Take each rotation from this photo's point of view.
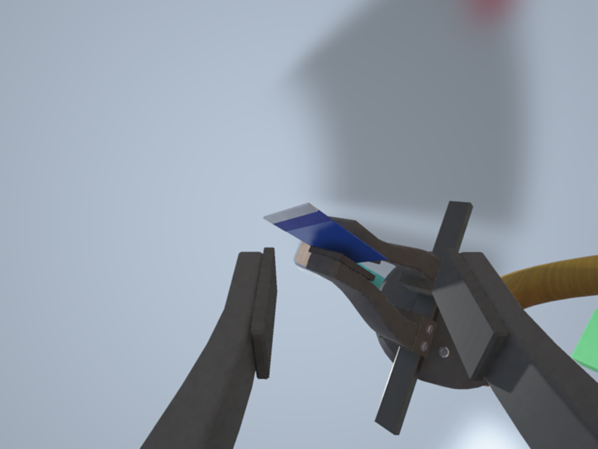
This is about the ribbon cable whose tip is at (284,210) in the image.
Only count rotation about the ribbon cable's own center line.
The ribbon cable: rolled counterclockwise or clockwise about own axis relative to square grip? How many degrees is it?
counterclockwise, 17°
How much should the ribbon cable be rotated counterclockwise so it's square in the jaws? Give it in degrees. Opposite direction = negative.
-17
